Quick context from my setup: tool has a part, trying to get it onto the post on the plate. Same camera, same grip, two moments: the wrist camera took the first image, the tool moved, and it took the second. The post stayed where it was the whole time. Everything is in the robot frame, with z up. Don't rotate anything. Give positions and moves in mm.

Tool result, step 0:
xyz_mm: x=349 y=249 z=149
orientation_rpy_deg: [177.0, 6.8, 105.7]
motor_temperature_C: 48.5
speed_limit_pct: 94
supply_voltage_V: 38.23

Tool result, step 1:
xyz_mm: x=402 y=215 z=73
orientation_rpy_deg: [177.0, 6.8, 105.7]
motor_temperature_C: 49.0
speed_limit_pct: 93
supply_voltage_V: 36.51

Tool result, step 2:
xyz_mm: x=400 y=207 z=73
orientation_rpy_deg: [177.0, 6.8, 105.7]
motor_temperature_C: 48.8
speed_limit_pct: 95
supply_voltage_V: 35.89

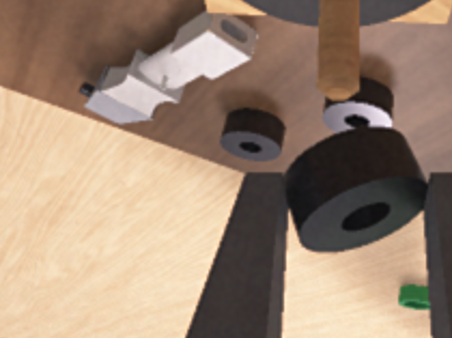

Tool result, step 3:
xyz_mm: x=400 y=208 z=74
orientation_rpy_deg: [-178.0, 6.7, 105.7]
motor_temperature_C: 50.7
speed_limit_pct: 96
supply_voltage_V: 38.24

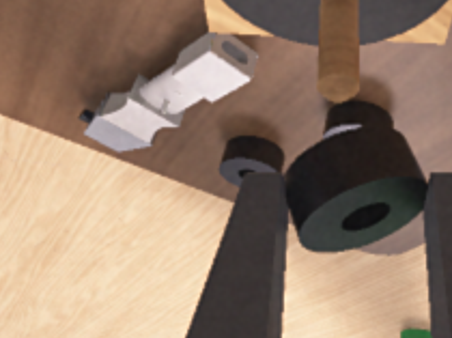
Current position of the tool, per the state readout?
x=400 y=208 z=74

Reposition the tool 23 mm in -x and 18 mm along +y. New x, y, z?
x=377 y=226 z=74

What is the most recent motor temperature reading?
50.7 C
